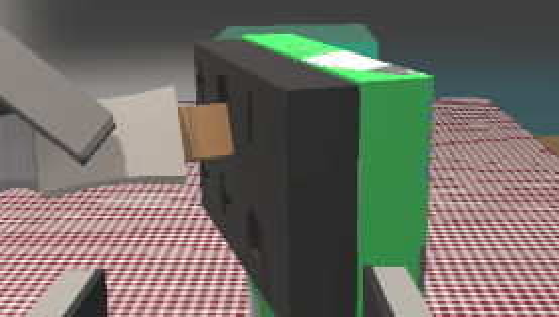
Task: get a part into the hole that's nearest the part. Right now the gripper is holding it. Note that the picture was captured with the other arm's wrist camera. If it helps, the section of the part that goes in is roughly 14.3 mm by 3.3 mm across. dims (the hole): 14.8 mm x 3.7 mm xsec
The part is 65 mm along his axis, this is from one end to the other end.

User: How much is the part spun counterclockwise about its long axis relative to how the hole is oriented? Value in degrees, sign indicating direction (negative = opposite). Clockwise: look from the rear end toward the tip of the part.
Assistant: 27
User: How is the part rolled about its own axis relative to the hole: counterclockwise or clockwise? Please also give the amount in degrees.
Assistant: 27° counterclockwise
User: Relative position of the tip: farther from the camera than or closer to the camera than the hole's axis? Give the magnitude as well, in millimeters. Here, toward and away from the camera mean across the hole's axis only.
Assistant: Can't tell exactly from this view: somewhere between 10.0 mm closer and 0.0 mm. A closer look or another angle would help.
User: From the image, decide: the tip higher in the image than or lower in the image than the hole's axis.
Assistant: Lower
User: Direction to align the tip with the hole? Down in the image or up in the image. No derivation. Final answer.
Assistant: Up
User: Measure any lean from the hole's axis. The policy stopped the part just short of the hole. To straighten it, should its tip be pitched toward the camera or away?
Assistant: Its tip should be pitched away from the camera.
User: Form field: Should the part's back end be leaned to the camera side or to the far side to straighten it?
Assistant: The back end should be leaned 4° to the camera side.
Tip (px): (229, 129)
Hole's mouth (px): (250, 118)
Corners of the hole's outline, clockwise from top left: (247, 90), (251, 93), (252, 146), (249, 143)
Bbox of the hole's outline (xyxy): [247, 90, 252, 146]
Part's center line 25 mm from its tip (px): (135, 139)
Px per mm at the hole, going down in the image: 3.7
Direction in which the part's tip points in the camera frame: [0.97, -0.12, 0.20]
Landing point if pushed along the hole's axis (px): (253, 127)
